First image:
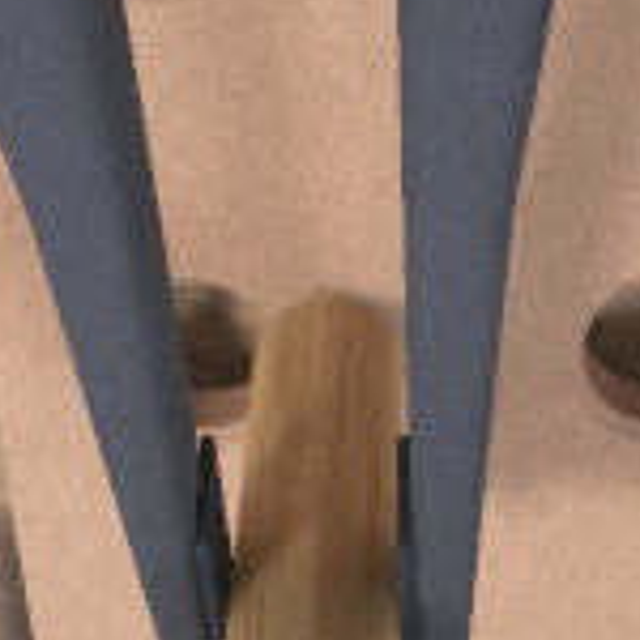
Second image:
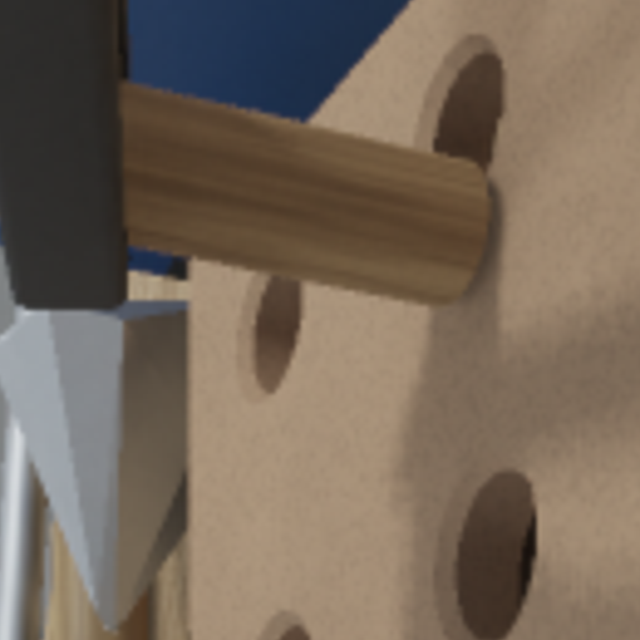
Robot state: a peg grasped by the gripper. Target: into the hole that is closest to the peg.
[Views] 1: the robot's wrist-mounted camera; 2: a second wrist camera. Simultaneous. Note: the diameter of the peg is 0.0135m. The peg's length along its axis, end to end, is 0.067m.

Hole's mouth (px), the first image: (197, 365)
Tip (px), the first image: (329, 366)
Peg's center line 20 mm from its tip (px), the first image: (322, 488)
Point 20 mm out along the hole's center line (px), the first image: (179, 490)
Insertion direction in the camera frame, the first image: [0.00, -0.69, 0.72]
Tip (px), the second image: (450, 234)
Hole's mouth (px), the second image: (456, 128)
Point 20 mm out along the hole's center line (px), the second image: (259, 83)
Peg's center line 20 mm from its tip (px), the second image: (248, 190)
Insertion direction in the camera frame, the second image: [0.92, 0.15, 0.35]
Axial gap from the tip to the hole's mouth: 2 mm
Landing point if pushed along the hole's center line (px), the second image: (468, 238)
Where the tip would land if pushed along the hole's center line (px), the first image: (329, 356)
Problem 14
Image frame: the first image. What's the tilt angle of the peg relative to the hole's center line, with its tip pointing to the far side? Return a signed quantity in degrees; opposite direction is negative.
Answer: 1
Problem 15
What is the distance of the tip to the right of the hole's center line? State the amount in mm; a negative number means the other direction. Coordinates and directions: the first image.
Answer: 12
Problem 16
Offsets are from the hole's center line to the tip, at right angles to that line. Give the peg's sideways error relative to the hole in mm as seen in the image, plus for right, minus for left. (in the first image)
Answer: +12 mm
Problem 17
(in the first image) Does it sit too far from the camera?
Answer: No.
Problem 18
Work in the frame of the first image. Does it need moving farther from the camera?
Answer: Yes.
